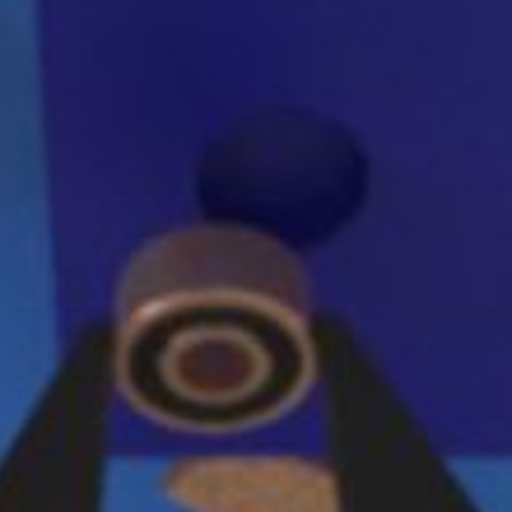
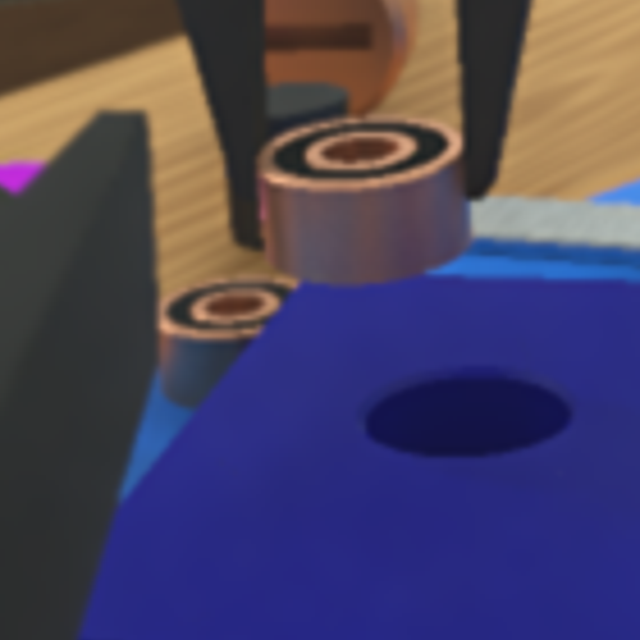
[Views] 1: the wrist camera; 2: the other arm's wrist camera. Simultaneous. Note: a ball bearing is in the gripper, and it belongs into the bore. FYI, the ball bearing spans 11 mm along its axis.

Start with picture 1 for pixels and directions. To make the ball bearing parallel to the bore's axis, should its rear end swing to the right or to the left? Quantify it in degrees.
Right, 1 deg

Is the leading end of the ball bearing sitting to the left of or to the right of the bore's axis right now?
Left

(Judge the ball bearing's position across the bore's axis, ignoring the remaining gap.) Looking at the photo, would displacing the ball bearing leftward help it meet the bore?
No

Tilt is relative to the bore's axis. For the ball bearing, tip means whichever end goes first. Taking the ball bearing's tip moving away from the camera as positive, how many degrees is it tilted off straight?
-2°

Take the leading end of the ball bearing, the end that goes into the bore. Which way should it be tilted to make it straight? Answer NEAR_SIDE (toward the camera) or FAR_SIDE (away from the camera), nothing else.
FAR_SIDE

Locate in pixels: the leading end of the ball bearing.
(214, 298)

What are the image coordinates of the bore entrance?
(282, 188)

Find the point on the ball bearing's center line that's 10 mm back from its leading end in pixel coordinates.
(215, 362)

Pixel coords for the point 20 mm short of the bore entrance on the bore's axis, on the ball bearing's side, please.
(295, 288)

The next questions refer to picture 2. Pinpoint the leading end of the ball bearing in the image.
(369, 244)

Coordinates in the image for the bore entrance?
(467, 409)

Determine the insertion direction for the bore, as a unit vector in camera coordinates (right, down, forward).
[0.05, 0.95, 0.31]

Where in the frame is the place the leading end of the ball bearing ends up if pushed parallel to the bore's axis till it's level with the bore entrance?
(381, 413)

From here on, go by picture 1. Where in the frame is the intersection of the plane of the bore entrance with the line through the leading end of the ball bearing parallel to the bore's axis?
(211, 199)
